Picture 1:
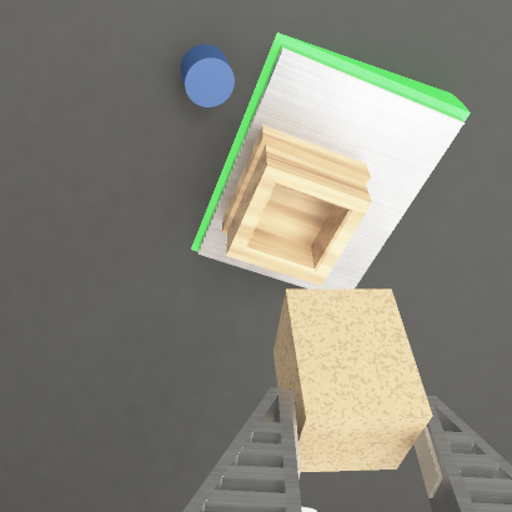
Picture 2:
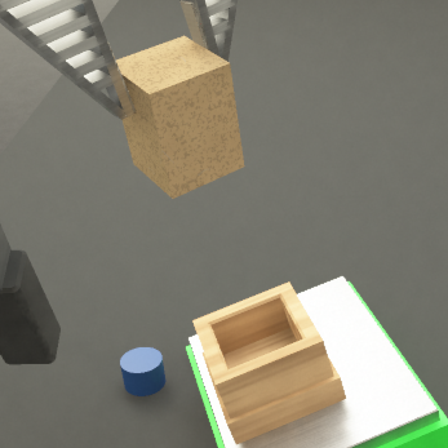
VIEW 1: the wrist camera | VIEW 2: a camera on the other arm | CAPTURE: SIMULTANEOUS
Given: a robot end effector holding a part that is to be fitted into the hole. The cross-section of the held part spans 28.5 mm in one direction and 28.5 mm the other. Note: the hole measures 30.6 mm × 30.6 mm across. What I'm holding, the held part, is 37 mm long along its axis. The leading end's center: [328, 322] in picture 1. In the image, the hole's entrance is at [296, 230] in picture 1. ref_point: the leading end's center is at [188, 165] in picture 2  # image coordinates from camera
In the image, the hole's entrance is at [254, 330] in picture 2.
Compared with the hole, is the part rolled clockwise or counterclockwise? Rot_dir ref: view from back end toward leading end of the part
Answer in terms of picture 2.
Counterclockwise
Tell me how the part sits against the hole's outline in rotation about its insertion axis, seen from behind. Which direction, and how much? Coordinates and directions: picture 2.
Counterclockwise, 17 degrees
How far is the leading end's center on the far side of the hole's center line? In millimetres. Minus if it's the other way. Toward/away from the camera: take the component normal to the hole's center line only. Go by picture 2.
+14
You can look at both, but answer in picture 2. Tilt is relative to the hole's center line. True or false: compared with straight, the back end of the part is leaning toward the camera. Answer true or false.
true
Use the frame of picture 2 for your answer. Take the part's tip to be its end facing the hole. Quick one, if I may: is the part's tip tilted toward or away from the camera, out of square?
Away
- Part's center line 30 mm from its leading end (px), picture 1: [349, 418]
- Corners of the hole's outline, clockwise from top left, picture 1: [276, 185], [349, 211], [314, 270], [246, 248]
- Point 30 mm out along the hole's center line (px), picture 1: [302, 277]
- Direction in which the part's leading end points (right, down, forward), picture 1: [-0.06, -0.75, 0.66]
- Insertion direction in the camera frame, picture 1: [0.02, -0.63, 0.78]
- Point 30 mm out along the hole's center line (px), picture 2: [232, 269]
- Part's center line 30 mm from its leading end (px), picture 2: [172, 85]
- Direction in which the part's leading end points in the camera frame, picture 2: [0.08, 0.71, 0.70]
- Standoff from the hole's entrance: 68 mm
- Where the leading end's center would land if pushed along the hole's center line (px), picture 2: [243, 312]
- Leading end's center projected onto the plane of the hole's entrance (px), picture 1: [308, 201]
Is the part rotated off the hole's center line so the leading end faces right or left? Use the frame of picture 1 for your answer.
Left
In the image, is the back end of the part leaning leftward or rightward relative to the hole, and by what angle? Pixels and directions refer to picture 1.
Rightward, 2°
